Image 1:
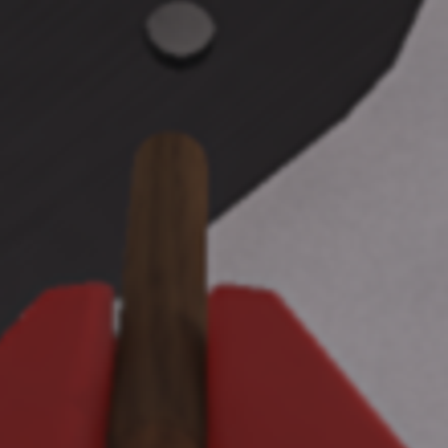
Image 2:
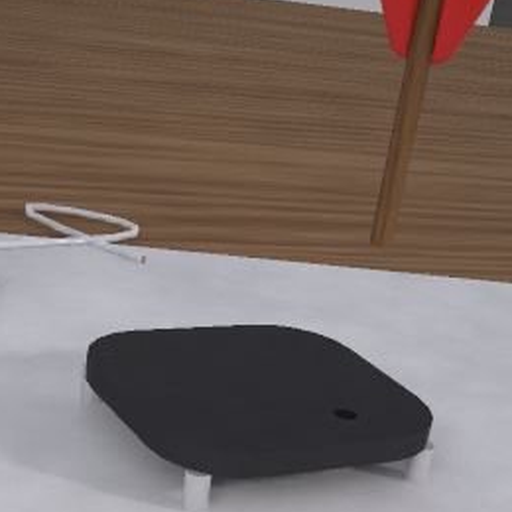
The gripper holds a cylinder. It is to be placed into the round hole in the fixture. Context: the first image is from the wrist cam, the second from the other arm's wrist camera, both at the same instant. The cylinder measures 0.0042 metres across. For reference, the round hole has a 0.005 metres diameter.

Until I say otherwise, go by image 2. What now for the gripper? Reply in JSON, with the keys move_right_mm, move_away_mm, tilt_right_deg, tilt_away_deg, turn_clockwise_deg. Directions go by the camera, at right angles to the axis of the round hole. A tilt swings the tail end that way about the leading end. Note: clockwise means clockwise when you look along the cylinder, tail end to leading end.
{"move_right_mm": 0.0, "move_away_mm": 0.0, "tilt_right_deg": 0, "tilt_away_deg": 0, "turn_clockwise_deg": 0}
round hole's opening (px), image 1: (179, 36)
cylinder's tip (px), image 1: (170, 165)
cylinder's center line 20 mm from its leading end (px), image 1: (165, 270)
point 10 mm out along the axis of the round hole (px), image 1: (177, 67)
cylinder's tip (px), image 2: (380, 244)
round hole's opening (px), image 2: (345, 414)
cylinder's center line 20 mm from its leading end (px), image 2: (403, 135)
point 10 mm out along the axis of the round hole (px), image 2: (354, 368)
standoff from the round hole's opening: 35.1 mm
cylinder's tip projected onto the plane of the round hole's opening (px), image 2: (345, 414)
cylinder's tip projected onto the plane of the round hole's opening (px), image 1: (179, 35)
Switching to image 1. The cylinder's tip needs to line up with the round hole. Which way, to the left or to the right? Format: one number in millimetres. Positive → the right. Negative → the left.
0.0
